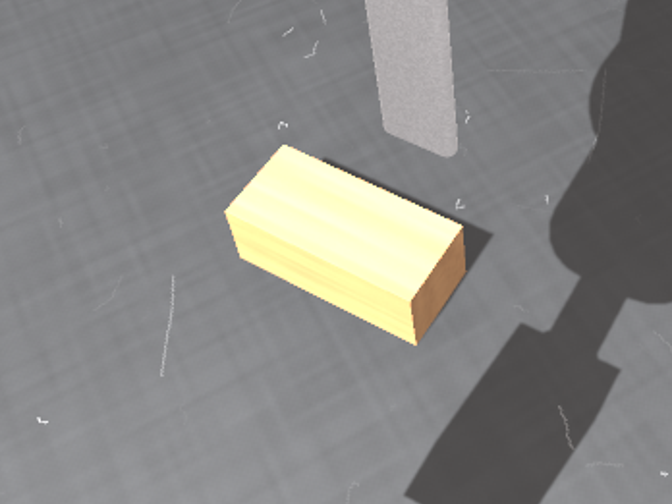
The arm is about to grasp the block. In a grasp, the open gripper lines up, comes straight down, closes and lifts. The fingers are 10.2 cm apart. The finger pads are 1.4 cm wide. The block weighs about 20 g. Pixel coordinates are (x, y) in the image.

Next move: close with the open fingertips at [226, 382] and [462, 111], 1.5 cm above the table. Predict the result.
It's held firmly, and lifts cleanly.
